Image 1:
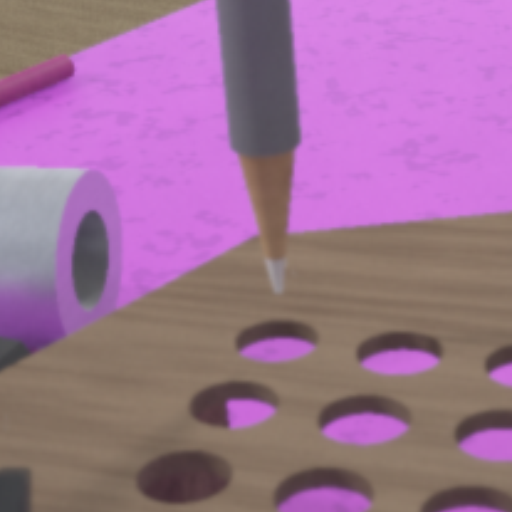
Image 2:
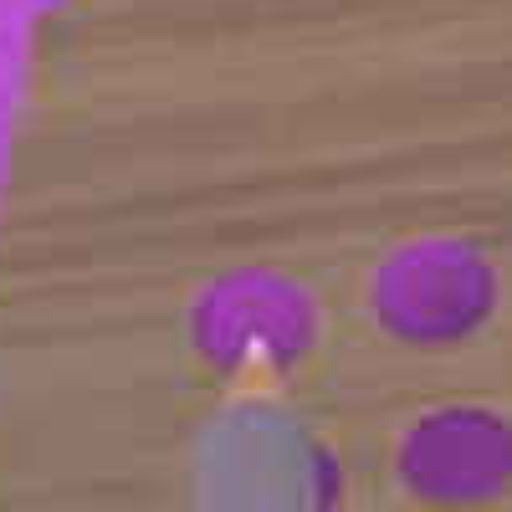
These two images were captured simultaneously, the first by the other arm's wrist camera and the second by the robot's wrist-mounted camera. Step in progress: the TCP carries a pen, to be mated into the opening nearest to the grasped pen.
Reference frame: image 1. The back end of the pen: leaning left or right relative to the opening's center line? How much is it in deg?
Left, 0.2 degrees
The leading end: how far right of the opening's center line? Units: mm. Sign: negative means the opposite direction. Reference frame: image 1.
1
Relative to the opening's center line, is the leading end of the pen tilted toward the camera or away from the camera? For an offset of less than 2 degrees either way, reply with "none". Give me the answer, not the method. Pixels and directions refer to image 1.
none
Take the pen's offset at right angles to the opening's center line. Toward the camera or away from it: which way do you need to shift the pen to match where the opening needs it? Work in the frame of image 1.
Toward
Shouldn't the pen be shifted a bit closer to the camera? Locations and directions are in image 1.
Yes
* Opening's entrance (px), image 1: (276, 339)
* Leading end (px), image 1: (278, 291)
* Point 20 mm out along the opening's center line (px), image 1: (263, 190)
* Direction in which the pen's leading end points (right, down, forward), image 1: [0.10, 0.92, 0.38]
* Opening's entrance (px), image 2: (253, 326)
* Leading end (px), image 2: (256, 343)
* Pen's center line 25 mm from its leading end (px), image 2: (256, 482)
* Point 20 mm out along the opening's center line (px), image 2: (253, 427)
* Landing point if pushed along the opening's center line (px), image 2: (256, 314)
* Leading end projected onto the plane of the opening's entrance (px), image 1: (282, 336)
